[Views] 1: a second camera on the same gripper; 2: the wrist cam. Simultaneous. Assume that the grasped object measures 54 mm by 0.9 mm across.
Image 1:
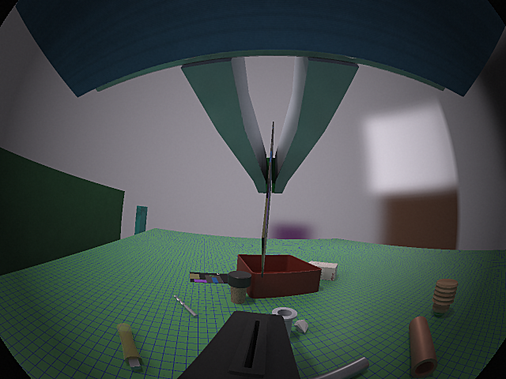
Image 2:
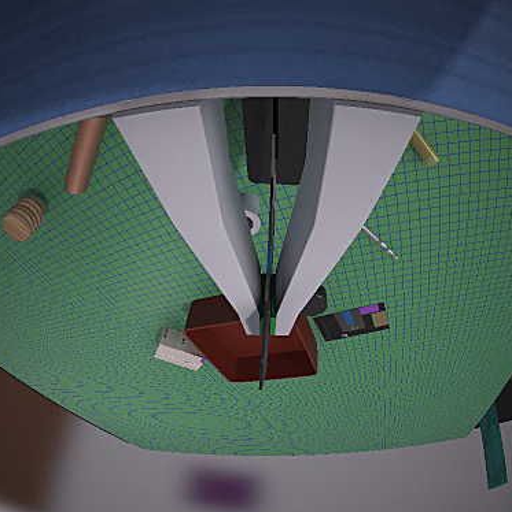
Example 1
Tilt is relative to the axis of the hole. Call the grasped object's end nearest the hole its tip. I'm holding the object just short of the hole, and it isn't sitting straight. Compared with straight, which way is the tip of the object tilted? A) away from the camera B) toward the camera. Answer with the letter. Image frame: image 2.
B
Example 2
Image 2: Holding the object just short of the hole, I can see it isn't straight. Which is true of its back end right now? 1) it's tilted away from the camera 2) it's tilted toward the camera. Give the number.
1
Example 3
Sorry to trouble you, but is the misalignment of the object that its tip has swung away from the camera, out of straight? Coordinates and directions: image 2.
No
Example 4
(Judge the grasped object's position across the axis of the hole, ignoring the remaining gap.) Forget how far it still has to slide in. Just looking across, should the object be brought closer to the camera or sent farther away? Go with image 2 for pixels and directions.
closer
